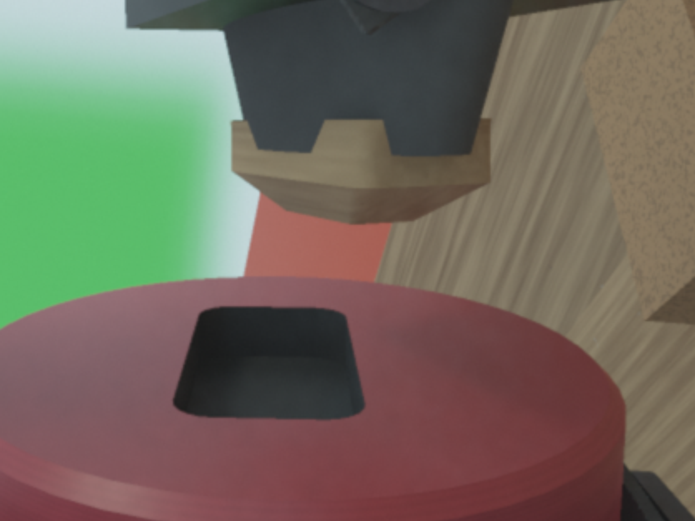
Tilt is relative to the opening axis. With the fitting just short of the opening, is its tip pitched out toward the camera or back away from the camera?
Out toward the camera
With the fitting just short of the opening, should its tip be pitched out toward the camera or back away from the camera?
Back away from the camera
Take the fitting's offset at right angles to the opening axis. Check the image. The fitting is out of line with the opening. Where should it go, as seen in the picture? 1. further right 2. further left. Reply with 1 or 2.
2
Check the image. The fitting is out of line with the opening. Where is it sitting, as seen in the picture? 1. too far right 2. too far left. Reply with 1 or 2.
1
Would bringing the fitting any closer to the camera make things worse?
Yes
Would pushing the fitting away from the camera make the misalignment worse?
No
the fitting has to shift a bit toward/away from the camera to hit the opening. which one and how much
away, 5.2 mm
